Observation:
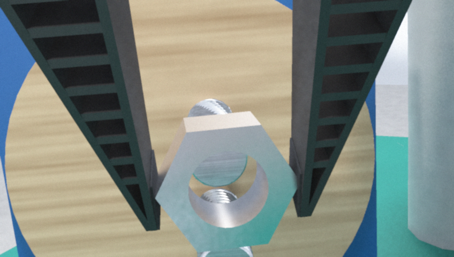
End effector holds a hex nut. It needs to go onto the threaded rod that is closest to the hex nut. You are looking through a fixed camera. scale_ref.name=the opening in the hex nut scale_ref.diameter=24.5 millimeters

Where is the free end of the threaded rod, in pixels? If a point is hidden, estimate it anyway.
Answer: (217, 159)

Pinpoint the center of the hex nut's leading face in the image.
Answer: (221, 169)

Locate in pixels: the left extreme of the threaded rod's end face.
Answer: (190, 164)

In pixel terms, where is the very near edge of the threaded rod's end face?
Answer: (212, 132)

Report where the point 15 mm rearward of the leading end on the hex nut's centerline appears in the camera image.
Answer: (226, 184)

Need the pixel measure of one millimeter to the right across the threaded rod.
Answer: 2.6

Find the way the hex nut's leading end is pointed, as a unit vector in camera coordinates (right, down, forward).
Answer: [-0.12, -0.23, 0.97]

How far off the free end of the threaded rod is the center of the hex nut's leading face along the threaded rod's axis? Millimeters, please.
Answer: 23.6 mm

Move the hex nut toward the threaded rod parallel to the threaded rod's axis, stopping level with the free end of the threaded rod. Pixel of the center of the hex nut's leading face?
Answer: (217, 150)

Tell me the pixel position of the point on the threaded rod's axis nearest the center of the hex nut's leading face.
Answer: (221, 178)

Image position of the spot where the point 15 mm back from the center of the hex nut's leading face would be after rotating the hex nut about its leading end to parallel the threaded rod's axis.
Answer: (224, 184)

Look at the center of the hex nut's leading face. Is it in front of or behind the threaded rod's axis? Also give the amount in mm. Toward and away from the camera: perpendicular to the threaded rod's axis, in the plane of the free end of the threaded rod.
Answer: 3.3 mm in front

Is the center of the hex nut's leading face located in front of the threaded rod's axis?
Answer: Yes

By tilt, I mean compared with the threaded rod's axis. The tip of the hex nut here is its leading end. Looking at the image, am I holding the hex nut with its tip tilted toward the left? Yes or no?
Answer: Yes

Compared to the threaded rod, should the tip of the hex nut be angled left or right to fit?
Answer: Right.

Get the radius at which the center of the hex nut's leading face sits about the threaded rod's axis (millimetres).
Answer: 3.4
